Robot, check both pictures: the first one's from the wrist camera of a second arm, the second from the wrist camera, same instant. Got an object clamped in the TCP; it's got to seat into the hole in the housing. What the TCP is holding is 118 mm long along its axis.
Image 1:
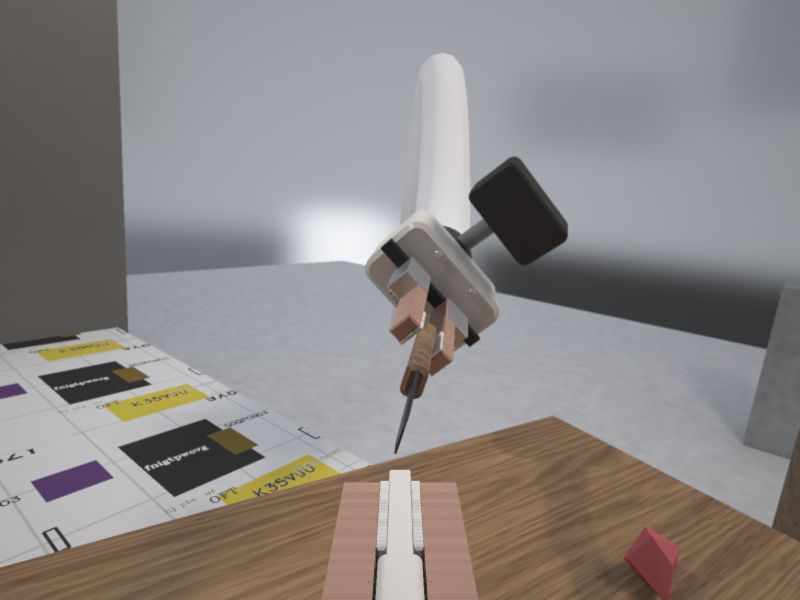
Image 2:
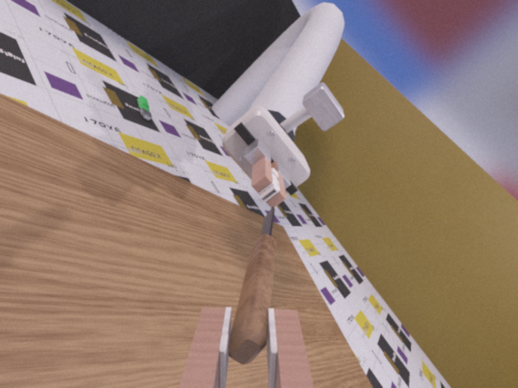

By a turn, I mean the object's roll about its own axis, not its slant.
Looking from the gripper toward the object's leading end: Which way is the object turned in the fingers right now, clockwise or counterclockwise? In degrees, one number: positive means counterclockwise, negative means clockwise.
-31
